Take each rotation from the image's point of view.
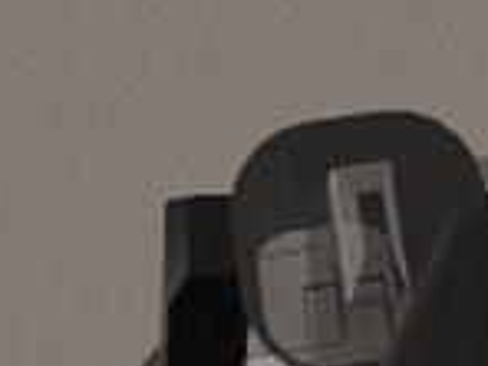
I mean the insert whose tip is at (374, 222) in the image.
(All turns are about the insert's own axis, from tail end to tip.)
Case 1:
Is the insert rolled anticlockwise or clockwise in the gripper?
anticlockwise

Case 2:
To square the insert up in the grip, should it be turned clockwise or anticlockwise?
clockwise
